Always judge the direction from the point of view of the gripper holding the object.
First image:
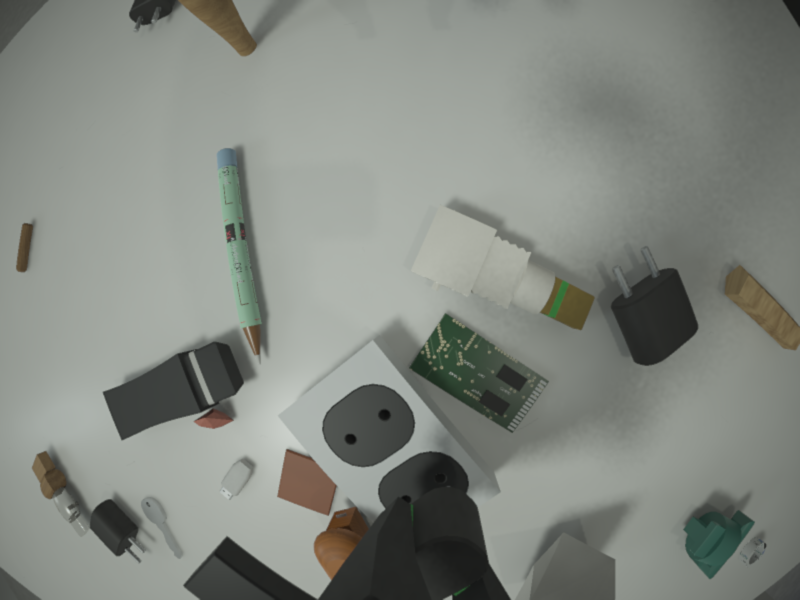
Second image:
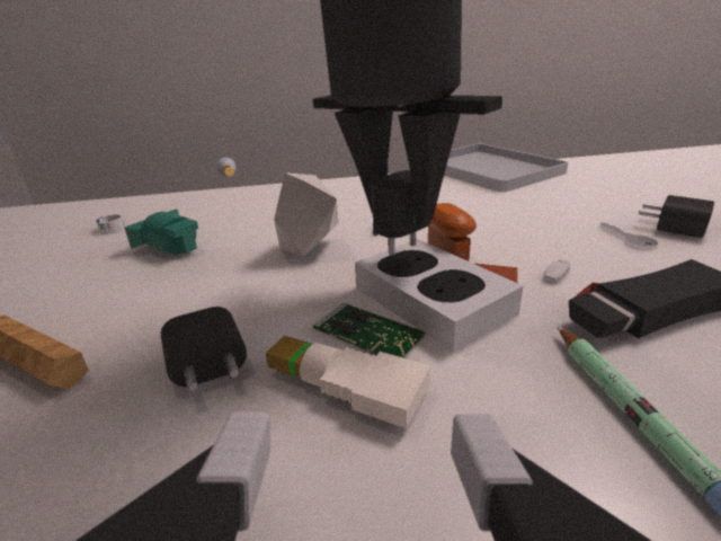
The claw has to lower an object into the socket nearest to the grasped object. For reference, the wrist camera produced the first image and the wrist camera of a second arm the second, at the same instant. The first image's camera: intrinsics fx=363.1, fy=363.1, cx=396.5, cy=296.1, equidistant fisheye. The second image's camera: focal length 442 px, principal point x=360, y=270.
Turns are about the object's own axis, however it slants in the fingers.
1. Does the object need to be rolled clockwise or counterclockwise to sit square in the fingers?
counterclockwise

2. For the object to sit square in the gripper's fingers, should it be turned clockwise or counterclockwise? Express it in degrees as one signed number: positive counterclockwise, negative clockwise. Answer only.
8
